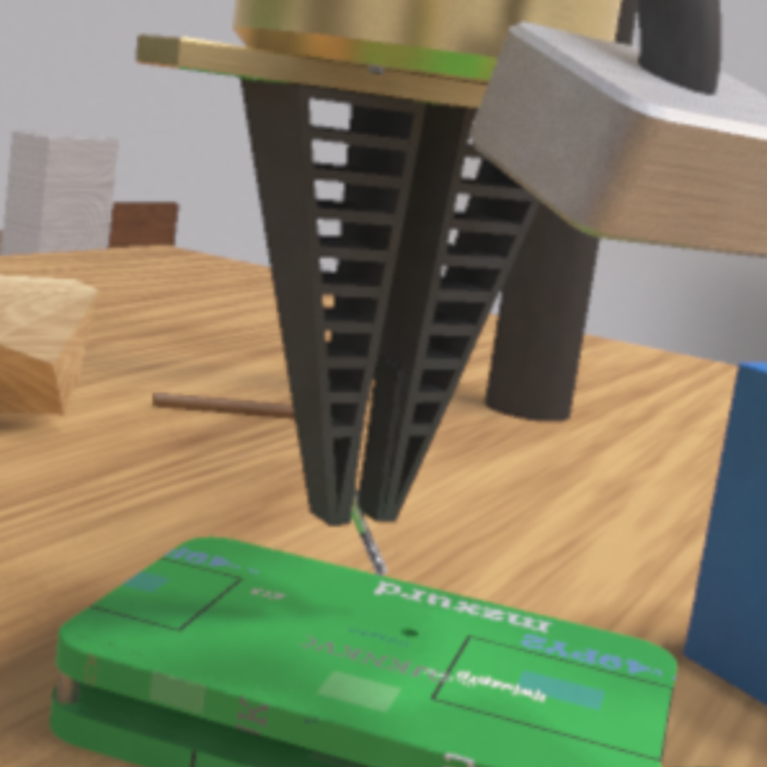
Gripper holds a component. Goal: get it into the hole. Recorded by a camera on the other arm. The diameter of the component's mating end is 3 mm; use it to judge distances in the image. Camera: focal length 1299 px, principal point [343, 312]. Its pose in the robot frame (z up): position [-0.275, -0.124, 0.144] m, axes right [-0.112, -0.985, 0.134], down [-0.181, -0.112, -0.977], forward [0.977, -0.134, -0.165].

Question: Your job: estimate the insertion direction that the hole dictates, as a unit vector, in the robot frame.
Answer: [0.00, 0.00, -1.00]

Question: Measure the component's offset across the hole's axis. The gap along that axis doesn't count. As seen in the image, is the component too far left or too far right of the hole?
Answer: Too far left

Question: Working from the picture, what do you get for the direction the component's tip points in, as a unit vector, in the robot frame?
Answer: [0.08, -0.50, -0.86]

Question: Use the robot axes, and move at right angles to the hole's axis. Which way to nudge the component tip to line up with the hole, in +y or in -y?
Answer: -y

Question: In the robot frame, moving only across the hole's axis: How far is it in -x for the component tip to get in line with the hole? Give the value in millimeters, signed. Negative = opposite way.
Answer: +7.4

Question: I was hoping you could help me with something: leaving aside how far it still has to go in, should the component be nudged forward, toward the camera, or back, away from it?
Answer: forward

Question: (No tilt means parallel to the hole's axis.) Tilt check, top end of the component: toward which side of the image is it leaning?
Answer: Left

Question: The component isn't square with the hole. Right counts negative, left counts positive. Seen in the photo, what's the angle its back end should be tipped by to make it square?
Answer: -28°
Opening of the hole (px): [409, 632]
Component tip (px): [381, 572]
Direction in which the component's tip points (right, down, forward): [0.37, 0.88, 0.29]
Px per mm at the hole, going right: 4.3
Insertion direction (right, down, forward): [-0.13, 0.98, 0.17]
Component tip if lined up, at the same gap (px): [416, 587]
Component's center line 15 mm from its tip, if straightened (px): [390, 513]
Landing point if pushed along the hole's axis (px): [375, 617]
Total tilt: 30 degrees
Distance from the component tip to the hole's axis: 10.3 mm
